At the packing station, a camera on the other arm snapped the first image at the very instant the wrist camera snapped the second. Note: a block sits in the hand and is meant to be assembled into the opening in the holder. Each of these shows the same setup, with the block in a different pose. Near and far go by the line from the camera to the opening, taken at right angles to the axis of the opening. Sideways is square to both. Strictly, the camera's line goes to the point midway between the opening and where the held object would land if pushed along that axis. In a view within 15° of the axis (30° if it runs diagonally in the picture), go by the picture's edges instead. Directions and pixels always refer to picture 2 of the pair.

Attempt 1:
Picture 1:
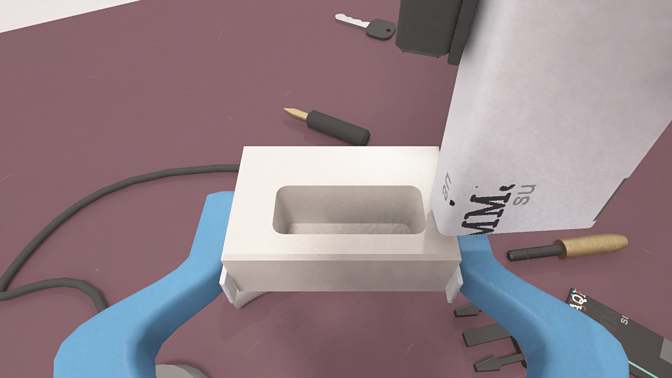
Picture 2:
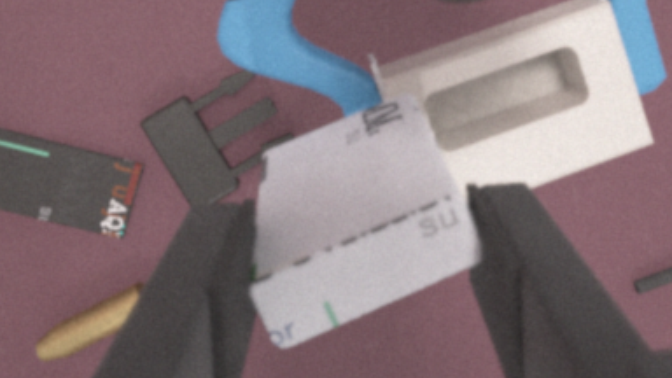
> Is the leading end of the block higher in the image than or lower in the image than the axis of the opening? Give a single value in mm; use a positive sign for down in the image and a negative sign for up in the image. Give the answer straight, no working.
+7
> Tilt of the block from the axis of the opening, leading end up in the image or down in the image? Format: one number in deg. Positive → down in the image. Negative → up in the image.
-7
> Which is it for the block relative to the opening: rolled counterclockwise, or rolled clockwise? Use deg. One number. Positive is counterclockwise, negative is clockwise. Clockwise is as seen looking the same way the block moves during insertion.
+3
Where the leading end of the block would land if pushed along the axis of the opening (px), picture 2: (347, 142)

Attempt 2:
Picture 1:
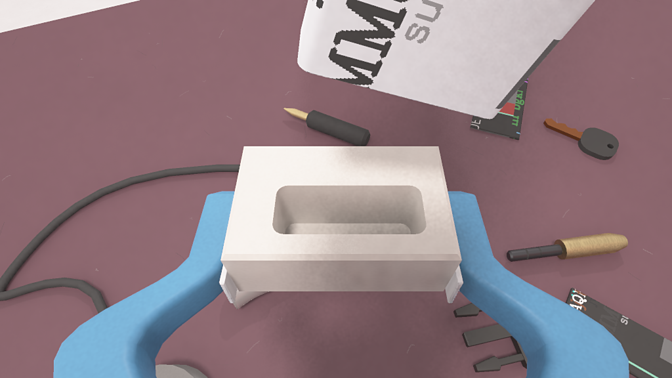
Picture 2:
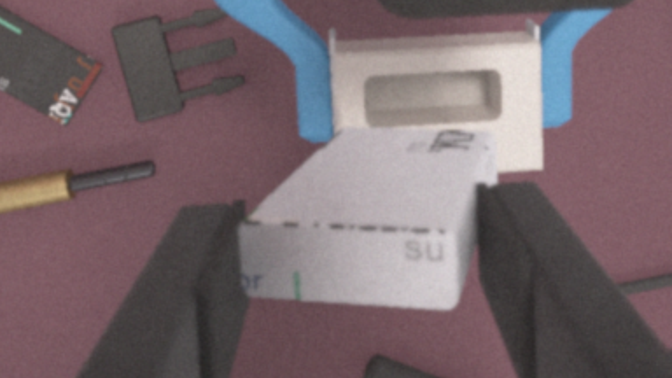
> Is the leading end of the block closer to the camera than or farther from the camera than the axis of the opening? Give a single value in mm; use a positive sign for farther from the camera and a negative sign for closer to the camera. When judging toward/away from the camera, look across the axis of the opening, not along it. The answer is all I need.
+1
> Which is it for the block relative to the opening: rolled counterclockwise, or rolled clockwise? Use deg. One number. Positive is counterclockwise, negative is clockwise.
0
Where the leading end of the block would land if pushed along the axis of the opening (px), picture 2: (403, 113)

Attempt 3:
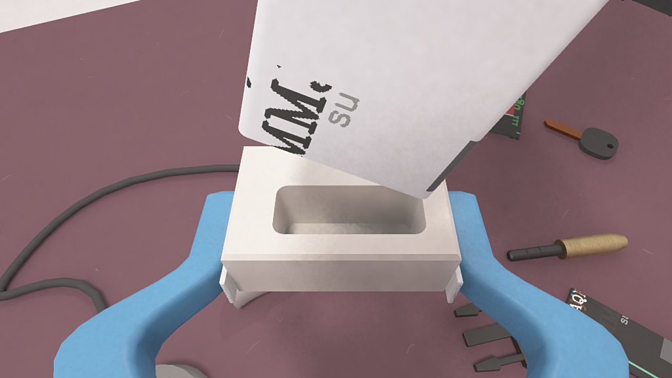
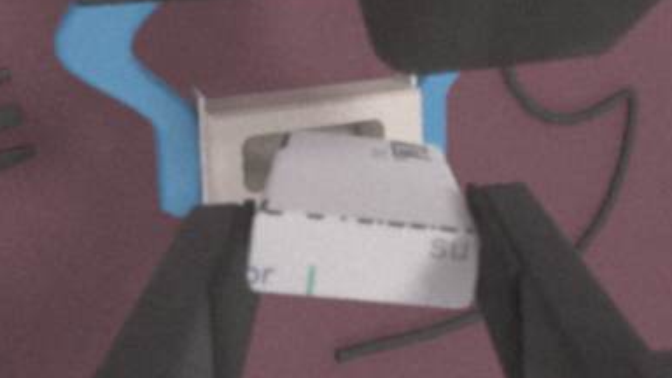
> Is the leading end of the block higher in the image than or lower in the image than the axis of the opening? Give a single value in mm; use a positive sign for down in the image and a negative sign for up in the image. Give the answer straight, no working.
-3
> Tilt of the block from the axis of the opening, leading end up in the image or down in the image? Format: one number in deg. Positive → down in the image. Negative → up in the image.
-1
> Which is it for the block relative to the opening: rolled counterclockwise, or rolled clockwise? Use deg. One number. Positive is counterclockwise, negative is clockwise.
-10
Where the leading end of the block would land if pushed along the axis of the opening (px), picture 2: (322, 138)

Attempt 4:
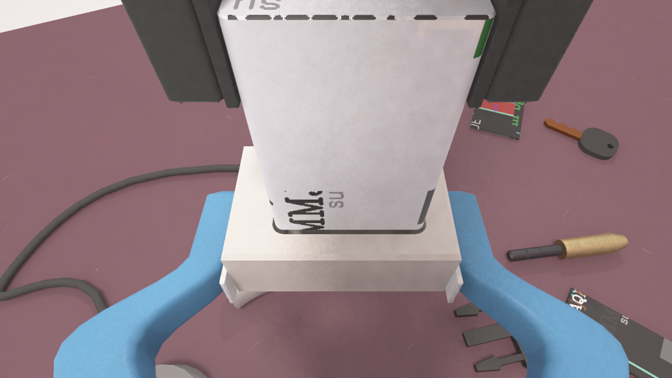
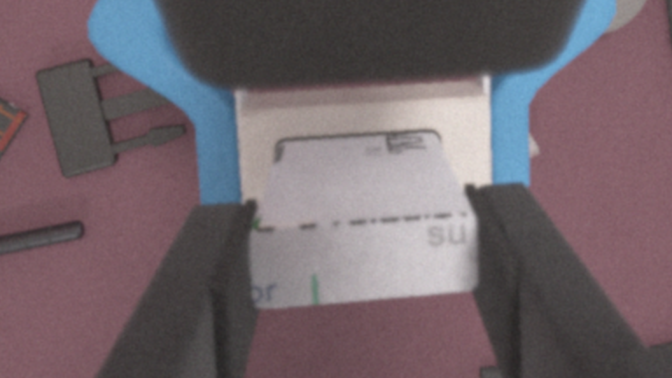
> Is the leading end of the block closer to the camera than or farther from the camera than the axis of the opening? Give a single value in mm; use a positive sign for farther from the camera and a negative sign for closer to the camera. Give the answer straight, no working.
0
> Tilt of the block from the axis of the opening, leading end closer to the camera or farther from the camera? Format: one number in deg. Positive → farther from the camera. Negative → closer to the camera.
0
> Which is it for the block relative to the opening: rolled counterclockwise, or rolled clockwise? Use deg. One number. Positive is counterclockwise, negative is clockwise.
0
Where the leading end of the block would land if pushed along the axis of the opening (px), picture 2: (359, 164)
